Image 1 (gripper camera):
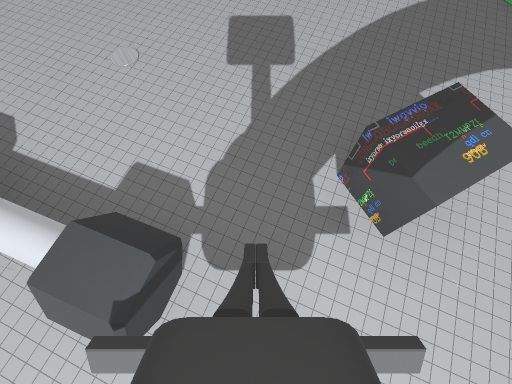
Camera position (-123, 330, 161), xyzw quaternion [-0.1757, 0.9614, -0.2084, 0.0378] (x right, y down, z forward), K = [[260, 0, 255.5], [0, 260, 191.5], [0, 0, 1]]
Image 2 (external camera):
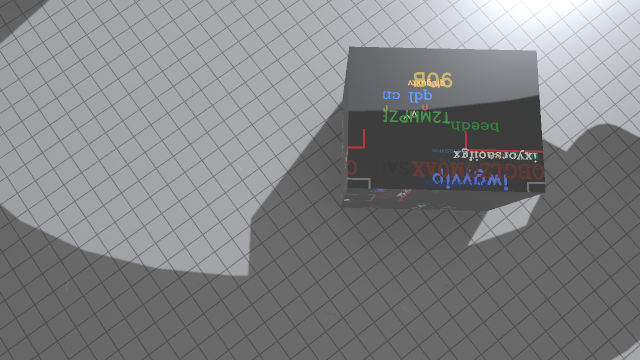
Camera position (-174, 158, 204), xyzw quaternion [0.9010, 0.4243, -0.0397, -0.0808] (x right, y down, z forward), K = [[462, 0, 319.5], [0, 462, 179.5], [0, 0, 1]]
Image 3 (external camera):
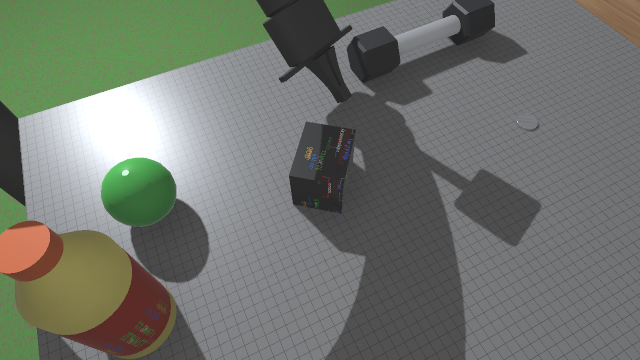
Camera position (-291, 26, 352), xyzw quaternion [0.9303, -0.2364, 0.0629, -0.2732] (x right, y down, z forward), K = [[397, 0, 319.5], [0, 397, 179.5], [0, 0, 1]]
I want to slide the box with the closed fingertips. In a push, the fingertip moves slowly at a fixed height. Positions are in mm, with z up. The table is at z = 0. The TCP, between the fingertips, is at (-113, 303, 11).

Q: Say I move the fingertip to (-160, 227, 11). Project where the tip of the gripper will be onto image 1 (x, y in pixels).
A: (364, 171)

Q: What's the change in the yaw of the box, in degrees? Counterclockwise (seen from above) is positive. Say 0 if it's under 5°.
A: -16
